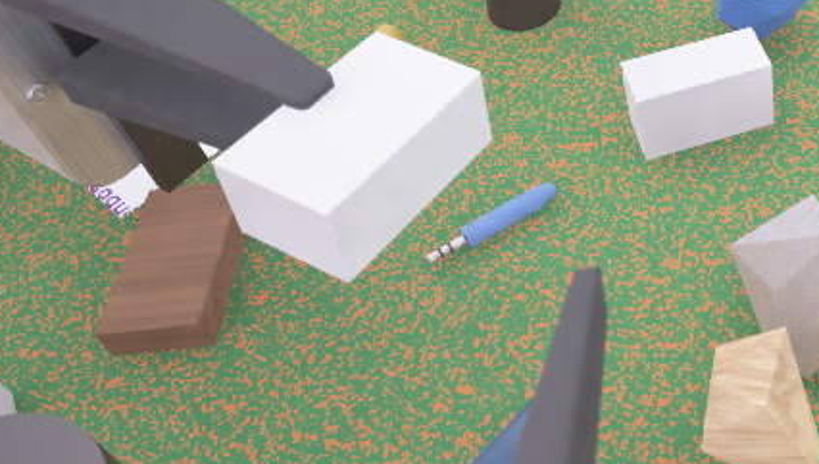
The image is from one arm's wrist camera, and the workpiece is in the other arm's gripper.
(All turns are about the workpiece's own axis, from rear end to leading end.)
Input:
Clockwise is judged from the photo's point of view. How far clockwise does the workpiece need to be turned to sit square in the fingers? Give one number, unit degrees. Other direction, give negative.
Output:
-6
